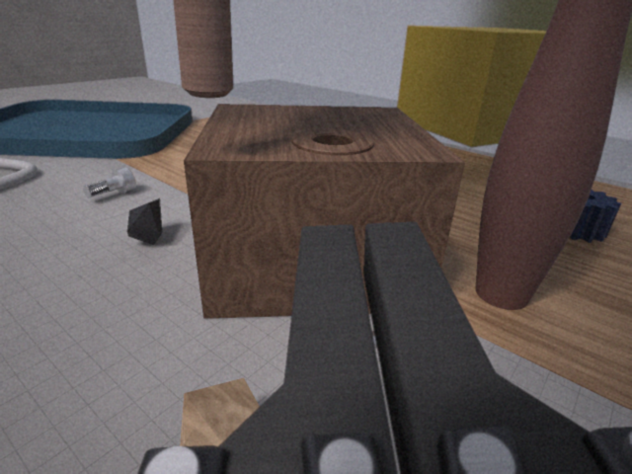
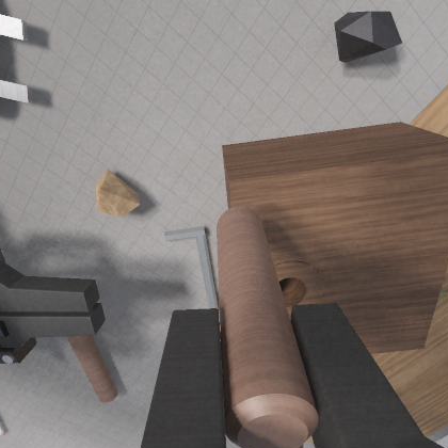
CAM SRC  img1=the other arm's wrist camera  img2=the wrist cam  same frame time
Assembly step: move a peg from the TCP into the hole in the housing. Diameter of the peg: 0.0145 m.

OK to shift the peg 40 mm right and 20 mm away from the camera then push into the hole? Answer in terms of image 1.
Yes. It's already straight, so go ahead.
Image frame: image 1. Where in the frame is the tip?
(208, 94)
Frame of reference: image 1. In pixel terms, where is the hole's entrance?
(332, 139)
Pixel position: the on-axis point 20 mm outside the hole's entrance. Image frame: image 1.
(336, 80)
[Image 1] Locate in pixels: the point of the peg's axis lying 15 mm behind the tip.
(204, 36)
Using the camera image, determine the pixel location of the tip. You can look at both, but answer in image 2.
(238, 226)
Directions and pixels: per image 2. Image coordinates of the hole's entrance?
(289, 293)
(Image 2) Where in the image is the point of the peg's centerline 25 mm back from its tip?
(244, 263)
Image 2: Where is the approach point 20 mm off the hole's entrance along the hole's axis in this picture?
(299, 321)
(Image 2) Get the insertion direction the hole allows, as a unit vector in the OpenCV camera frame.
[-0.03, -0.58, 0.81]
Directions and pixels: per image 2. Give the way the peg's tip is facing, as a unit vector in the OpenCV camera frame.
[-0.02, -0.60, 0.80]
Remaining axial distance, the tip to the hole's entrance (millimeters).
18 mm
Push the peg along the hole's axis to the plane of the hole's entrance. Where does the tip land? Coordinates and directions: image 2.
(235, 207)
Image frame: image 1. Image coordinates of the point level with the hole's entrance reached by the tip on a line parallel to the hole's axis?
(213, 155)
